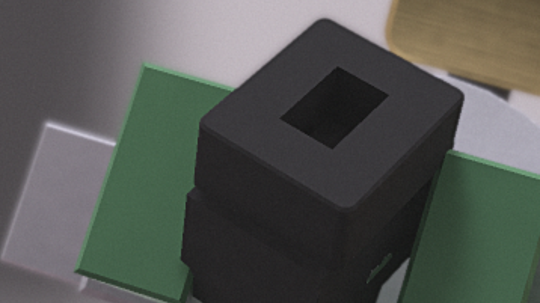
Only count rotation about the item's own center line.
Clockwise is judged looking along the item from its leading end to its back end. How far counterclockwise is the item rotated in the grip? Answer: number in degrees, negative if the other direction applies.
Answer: -18
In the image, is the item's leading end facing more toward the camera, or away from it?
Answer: toward
